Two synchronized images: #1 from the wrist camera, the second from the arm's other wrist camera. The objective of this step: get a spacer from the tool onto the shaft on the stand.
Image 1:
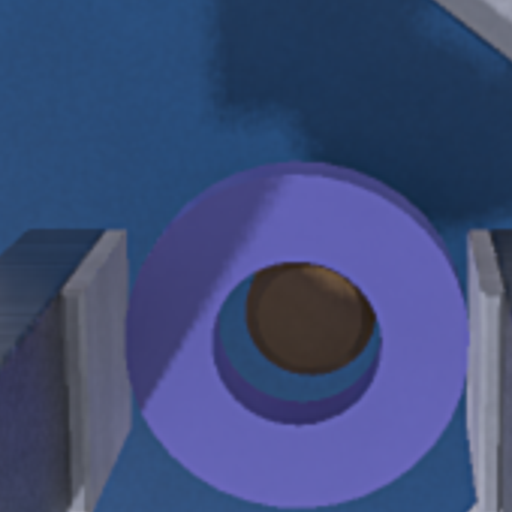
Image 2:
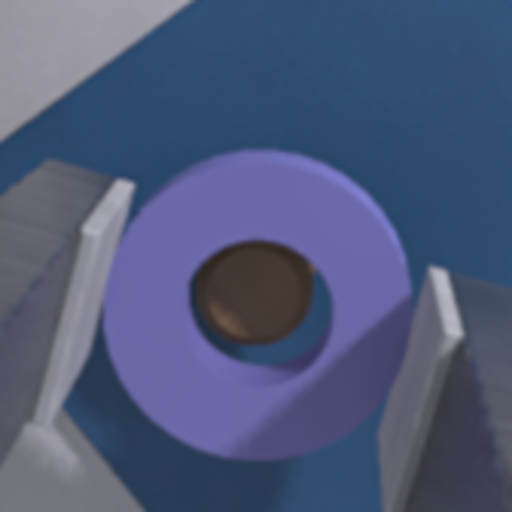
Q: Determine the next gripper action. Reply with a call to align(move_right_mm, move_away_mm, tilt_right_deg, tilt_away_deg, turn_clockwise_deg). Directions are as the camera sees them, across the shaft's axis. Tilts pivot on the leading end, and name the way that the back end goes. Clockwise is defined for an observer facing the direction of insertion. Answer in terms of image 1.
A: align(0.8, -0.5, 0, 0, 0)
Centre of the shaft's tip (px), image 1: (309, 316)
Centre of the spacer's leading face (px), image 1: (300, 323)
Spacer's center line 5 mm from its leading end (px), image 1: (298, 338)
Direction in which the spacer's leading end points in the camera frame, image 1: [0.00, -0.15, 0.99]
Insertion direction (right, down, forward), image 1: [0.00, -0.16, 0.99]
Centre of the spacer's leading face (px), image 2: (261, 295)
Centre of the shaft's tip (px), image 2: (253, 293)
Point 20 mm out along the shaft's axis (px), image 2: (242, 349)
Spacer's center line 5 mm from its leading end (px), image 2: (258, 308)
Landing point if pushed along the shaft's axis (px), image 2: (261, 292)
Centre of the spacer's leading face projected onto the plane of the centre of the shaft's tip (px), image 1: (301, 320)
